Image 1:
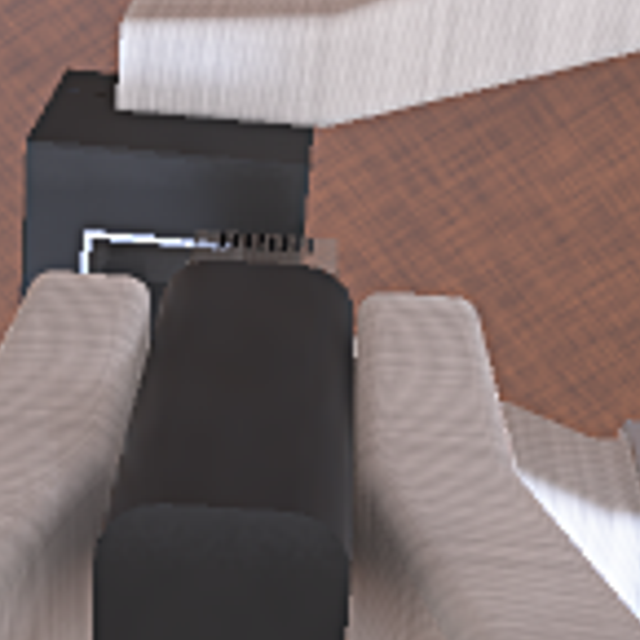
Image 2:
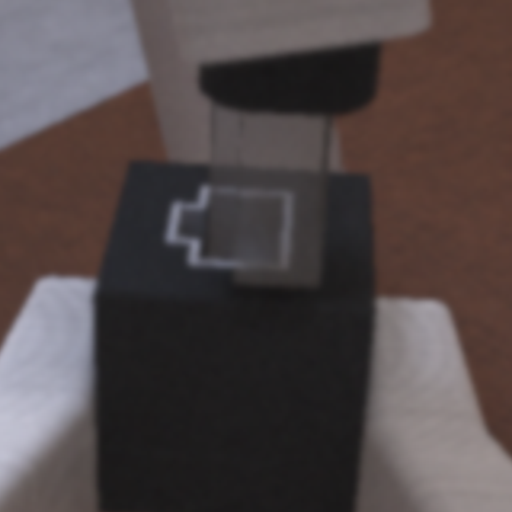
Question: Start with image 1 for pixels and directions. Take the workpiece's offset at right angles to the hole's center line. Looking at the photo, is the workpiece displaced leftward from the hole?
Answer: No

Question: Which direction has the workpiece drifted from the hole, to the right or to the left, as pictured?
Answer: It has drifted to the right.

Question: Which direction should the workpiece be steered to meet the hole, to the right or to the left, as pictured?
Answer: It should be steered to the left.

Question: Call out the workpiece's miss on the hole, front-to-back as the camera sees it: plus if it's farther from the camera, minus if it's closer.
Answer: -4.3 mm

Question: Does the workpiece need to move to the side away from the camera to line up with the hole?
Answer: Yes

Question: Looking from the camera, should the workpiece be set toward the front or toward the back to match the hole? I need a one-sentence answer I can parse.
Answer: It should be set toward the back.
